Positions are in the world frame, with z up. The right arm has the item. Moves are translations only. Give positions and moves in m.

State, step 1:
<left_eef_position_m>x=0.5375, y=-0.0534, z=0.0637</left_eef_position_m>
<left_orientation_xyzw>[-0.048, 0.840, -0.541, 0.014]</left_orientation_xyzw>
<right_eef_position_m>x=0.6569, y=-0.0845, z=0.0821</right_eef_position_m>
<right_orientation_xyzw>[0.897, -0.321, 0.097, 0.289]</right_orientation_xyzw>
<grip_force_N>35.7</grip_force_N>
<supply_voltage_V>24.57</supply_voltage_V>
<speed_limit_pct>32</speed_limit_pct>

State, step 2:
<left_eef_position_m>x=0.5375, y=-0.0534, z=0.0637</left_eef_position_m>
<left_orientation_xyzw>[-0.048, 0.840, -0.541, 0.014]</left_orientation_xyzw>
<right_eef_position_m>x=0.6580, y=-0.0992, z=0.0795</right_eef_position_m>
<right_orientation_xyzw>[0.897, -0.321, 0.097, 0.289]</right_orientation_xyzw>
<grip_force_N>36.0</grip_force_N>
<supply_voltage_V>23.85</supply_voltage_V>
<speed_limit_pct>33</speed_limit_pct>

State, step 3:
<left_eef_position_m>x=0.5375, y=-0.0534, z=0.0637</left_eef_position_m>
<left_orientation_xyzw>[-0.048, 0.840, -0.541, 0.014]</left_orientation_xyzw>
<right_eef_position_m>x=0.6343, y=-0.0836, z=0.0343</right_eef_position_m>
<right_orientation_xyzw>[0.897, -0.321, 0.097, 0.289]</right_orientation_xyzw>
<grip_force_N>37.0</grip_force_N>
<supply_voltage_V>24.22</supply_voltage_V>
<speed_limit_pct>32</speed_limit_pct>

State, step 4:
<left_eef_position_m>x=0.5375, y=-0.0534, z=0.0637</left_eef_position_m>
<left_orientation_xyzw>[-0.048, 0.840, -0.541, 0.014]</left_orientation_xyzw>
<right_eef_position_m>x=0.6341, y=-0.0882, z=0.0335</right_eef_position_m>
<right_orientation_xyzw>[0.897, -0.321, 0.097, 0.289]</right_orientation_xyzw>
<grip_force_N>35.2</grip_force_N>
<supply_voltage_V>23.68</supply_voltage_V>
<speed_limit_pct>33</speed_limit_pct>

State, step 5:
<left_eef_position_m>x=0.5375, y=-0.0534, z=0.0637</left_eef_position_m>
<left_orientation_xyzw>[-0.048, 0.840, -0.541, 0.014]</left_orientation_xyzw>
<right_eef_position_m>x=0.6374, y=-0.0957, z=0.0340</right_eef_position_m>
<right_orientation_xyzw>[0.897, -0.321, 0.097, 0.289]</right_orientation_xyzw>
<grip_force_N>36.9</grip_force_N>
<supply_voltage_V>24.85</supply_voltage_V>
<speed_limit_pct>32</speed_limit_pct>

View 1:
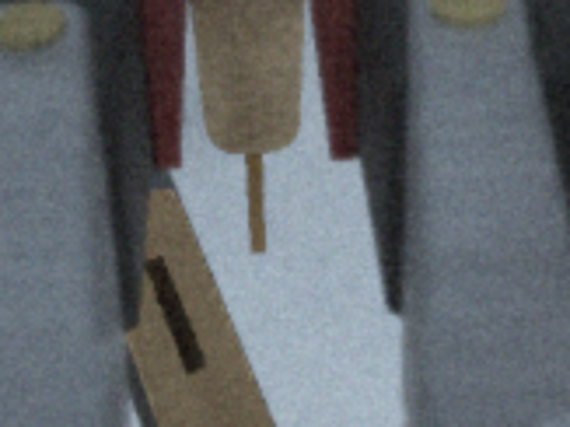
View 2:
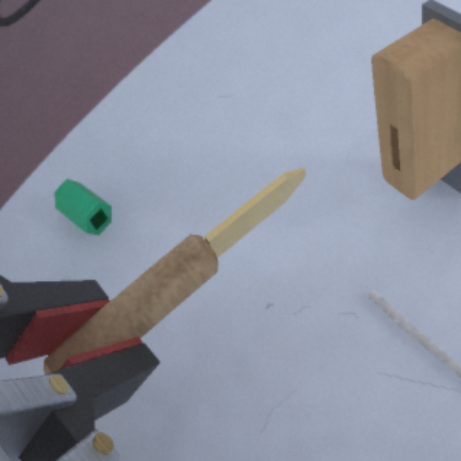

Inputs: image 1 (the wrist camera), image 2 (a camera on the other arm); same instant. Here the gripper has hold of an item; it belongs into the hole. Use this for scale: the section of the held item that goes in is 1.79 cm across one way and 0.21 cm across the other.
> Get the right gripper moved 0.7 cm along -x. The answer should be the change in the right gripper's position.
x=-0.0070, y=0.0000, z=0.0000
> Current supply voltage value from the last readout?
24.85 V
